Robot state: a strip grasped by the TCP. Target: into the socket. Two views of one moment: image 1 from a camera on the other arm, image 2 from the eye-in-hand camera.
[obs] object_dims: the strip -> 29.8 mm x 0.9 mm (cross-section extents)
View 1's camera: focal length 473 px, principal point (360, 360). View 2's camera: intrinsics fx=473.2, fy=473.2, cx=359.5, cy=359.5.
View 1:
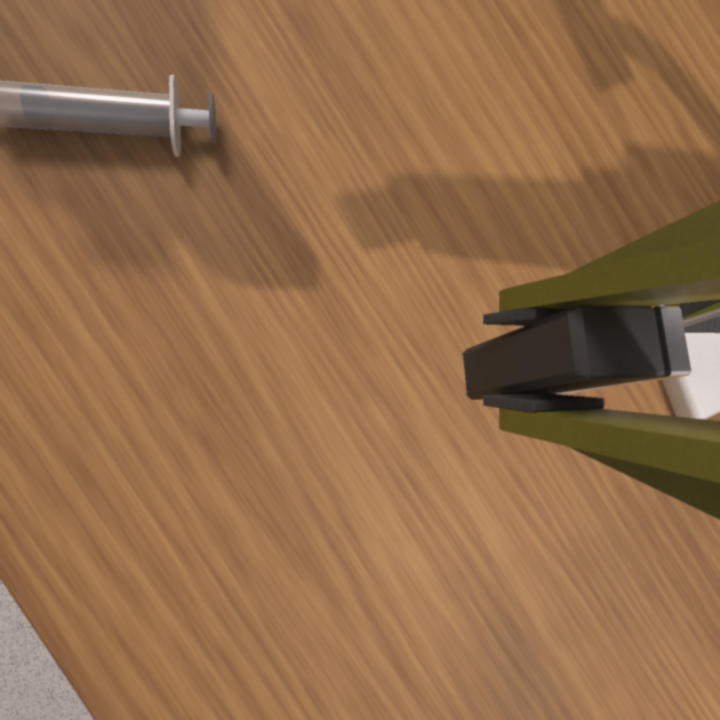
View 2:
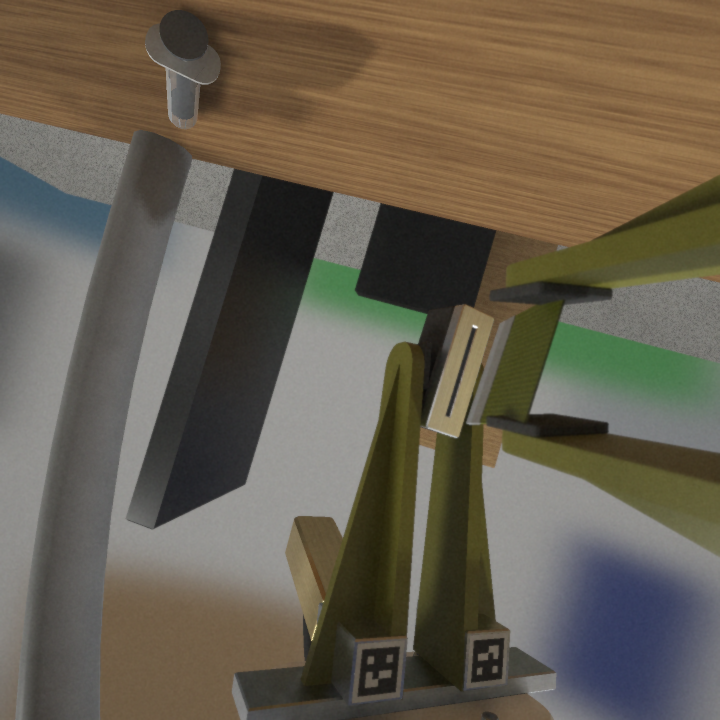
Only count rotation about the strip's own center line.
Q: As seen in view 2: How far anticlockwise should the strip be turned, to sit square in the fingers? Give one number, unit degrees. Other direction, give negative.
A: 21
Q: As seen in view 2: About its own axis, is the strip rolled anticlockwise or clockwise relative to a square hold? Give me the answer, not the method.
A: clockwise
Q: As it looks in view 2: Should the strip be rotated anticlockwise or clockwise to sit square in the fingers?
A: anticlockwise
